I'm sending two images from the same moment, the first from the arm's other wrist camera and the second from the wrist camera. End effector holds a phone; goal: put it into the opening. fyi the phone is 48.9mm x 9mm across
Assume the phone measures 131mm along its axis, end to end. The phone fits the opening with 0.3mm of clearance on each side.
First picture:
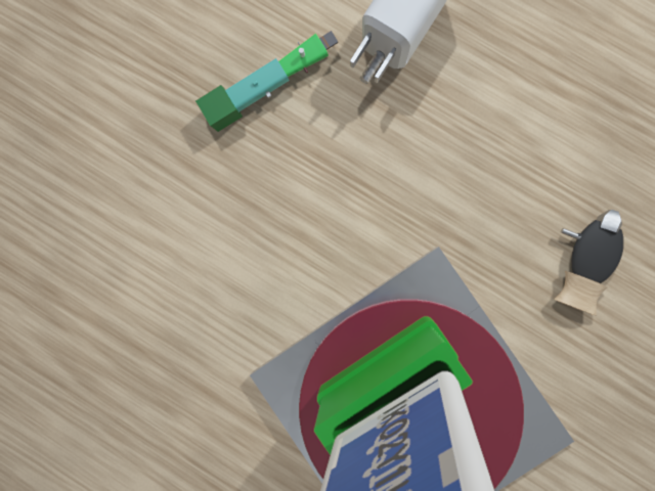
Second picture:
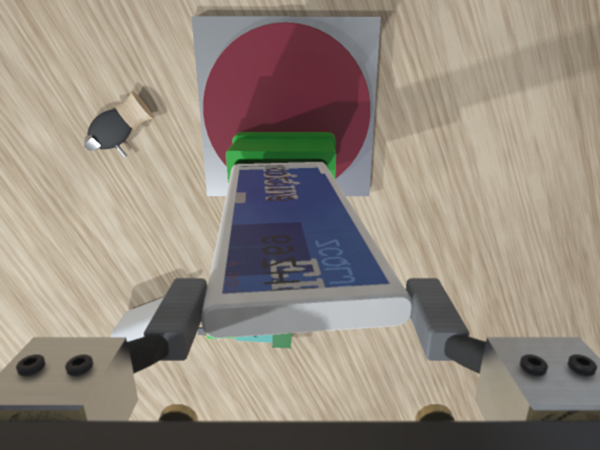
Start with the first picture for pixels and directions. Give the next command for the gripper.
Swing the phone's back end 6° to the right and 3° toward the viewer, pivoting on its tip. Then push it straight in.
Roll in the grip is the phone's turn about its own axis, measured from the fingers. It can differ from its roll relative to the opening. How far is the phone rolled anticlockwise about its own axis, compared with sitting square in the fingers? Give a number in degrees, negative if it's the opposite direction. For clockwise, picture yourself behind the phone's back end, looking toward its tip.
0
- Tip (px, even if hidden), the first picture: (395, 414)
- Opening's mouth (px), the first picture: (392, 406)
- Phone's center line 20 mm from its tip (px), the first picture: (394, 444)
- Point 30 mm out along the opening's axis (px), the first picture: (399, 442)
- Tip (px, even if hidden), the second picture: (279, 171)
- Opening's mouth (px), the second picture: (281, 168)
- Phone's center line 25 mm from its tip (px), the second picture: (282, 185)
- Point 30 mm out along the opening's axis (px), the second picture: (277, 184)
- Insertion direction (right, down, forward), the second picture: [0.00, -0.37, 0.93]
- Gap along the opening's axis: 8.0 mm
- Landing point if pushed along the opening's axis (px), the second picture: (280, 167)
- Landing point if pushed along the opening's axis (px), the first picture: (393, 406)
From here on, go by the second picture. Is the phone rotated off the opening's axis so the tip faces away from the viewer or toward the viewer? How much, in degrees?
Away, 2°
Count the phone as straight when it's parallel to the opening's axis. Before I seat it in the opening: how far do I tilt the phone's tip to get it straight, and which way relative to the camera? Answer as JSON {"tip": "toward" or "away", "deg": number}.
{"tip": "toward", "deg": 2}
